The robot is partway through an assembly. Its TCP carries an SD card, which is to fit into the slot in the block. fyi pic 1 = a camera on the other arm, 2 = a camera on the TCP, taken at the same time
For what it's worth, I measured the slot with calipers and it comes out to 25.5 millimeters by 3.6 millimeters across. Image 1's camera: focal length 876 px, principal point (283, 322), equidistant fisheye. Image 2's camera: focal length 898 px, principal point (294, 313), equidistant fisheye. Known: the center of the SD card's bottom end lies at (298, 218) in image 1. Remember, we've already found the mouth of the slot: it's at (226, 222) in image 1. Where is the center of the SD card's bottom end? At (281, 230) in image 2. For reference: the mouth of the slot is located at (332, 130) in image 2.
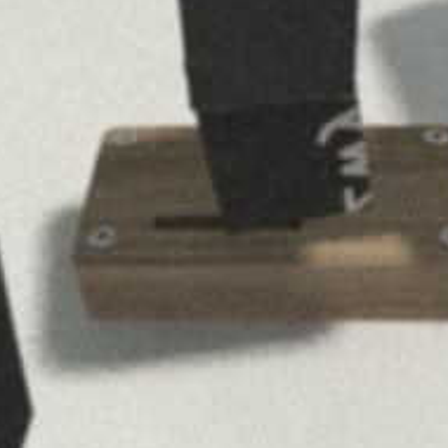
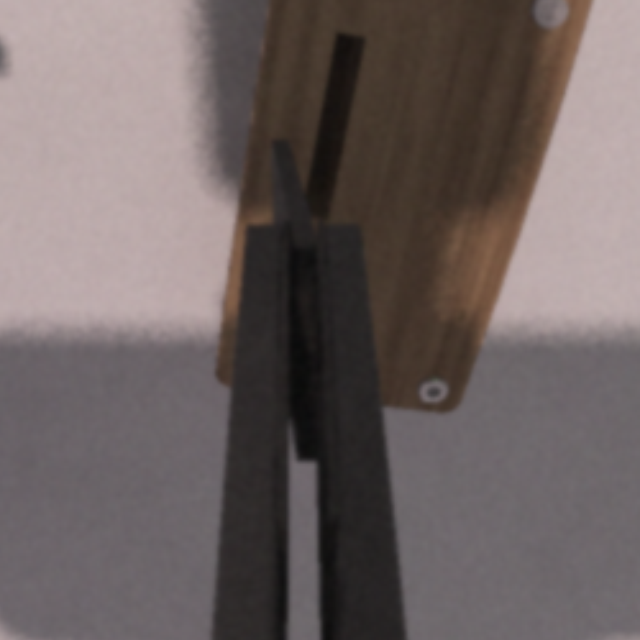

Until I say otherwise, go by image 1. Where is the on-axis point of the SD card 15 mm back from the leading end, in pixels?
(284, 143)

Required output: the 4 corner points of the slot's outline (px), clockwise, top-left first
(153, 215), (301, 214), (301, 229), (151, 230)

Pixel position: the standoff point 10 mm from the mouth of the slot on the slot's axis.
(222, 177)

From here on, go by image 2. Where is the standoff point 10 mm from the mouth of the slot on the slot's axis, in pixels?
(335, 165)

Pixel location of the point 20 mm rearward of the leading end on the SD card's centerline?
(295, 303)

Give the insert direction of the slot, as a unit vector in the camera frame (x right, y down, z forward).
[0.00, -0.58, 0.81]

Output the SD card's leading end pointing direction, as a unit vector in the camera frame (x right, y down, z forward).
[-0.09, -0.47, 0.88]

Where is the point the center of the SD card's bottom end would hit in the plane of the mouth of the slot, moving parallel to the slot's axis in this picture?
(281, 211)

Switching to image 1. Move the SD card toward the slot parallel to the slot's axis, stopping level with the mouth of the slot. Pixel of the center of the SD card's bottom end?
(298, 240)

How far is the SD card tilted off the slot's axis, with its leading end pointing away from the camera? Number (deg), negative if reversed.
-5

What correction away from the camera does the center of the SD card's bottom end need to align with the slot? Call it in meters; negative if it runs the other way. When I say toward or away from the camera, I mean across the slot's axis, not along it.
0.0053

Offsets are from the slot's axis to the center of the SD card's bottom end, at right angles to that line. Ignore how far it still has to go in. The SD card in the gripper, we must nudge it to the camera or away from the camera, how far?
Away from the camera, 5.3 mm.

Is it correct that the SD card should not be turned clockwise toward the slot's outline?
No

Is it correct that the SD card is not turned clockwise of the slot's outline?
Yes

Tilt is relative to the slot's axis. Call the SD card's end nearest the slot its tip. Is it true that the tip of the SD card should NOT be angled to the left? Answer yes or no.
no

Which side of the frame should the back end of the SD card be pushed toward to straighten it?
Right

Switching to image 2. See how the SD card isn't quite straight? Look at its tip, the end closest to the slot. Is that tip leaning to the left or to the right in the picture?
Left

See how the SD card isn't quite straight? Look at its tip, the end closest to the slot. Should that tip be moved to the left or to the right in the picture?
Right
